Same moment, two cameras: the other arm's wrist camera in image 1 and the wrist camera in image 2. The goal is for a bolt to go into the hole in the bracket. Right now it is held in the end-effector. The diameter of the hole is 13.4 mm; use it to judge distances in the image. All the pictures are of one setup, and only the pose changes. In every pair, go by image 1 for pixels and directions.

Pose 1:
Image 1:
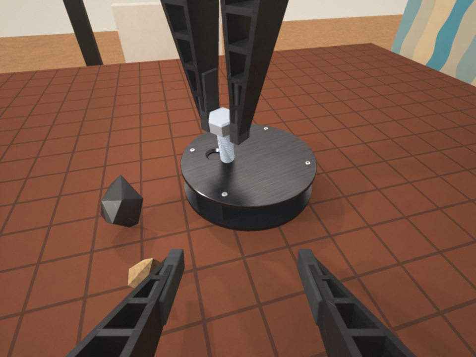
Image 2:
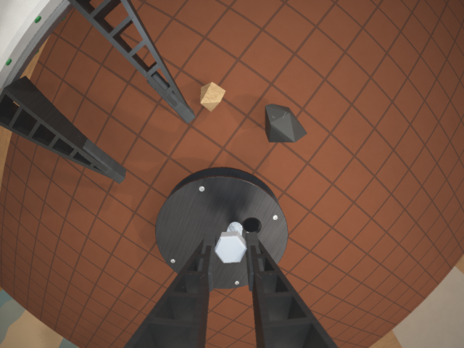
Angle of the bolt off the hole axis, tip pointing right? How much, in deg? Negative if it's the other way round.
4
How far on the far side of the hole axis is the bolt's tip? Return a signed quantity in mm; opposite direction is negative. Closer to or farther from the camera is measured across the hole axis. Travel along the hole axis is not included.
-8.2
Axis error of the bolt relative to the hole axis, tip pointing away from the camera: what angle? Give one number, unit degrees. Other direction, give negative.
12
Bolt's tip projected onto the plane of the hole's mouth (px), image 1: [227, 159]
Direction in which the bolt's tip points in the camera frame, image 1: [0.05, 0.59, 0.80]
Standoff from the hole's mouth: 1.4 mm

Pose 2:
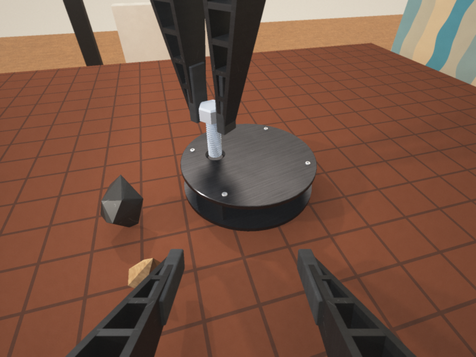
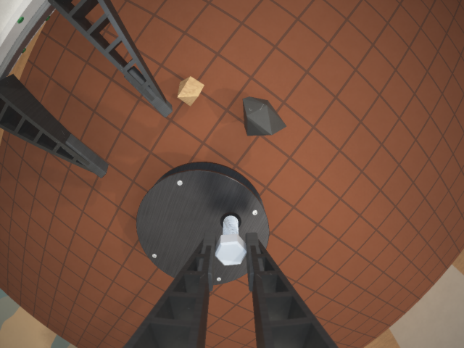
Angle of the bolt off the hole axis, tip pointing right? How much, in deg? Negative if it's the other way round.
0
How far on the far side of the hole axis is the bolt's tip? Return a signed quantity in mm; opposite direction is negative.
0.0
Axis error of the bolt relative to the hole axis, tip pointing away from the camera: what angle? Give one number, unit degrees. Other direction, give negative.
0
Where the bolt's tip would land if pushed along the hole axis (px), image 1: [215, 154]
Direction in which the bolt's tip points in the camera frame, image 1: [0.00, 0.75, 0.66]
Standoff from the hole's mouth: 0.1 mm

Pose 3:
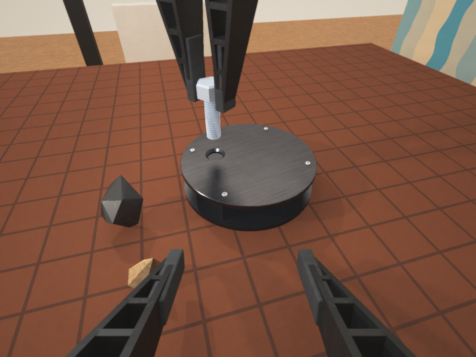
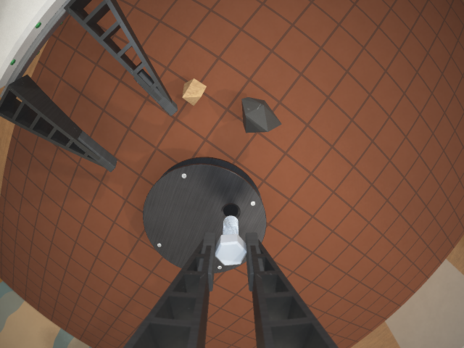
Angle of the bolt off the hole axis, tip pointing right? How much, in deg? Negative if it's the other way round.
0
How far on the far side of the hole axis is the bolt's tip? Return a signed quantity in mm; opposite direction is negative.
0.1
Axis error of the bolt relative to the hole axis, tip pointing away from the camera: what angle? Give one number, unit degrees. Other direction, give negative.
0
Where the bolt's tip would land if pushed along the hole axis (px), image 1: [215, 154]
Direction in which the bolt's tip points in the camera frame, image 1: [-0.01, 0.75, 0.66]
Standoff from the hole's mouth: 18.1 mm

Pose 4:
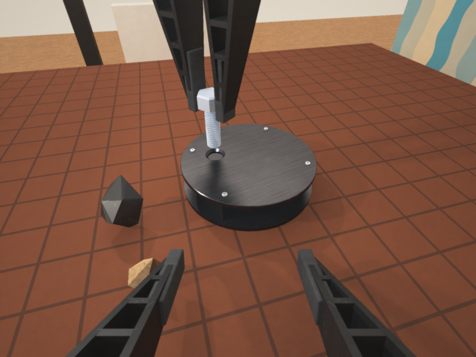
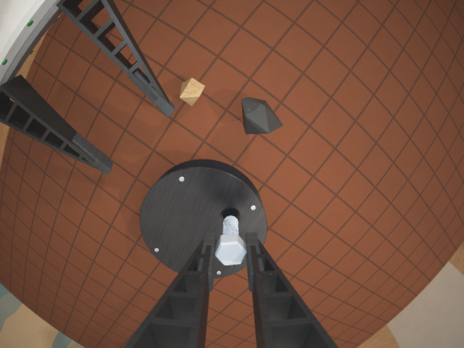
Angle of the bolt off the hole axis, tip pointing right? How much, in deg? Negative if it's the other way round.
0
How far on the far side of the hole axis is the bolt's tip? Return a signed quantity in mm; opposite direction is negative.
0.2
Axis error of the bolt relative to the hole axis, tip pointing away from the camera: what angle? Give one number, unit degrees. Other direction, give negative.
0
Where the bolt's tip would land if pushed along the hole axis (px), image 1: [214, 154]
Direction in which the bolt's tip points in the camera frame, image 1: [0.00, 0.76, 0.66]
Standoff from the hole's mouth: 9.9 mm

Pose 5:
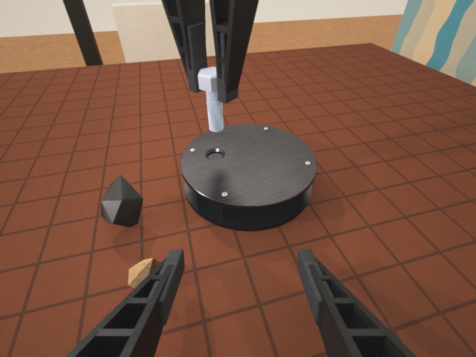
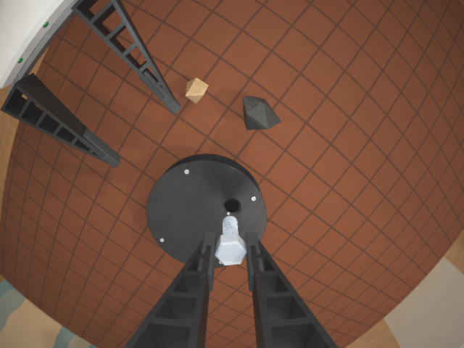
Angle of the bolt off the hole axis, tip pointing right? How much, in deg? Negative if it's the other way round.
1
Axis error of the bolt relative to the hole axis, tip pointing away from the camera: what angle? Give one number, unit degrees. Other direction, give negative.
0
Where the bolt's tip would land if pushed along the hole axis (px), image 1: [218, 154]
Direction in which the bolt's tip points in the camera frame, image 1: [0.01, 0.76, 0.65]
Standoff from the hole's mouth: 25.1 mm
